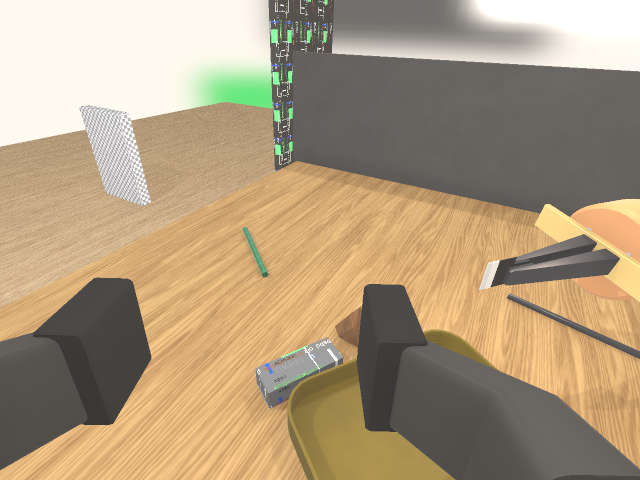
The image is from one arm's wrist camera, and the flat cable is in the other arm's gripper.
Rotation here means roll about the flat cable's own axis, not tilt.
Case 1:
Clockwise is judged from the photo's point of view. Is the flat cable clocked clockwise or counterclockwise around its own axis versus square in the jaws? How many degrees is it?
6° counterclockwise
